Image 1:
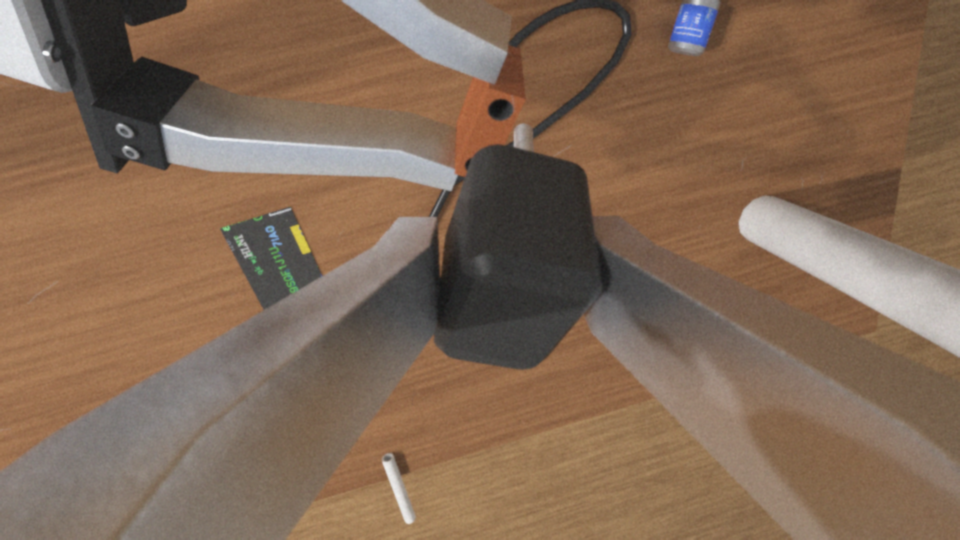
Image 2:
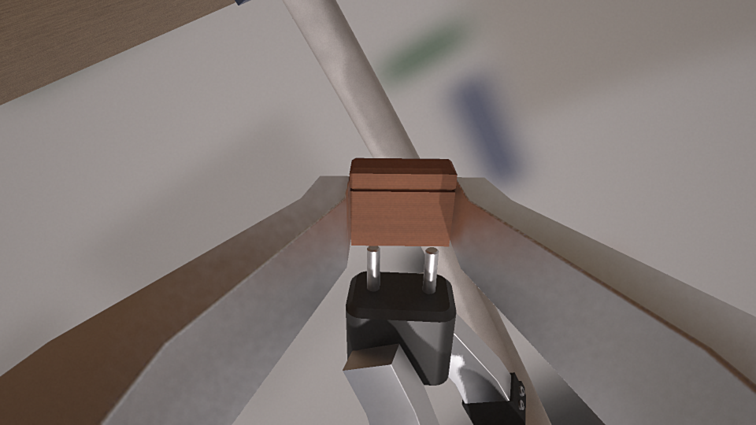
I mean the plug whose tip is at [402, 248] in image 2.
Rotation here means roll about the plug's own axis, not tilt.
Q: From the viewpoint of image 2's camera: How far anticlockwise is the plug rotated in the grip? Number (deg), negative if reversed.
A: 16
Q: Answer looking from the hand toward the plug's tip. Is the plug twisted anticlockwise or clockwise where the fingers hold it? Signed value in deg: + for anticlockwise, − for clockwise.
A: -16
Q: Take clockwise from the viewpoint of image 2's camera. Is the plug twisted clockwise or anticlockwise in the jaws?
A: anticlockwise
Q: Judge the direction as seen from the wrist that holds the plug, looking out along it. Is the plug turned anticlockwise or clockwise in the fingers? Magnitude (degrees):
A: 16° clockwise
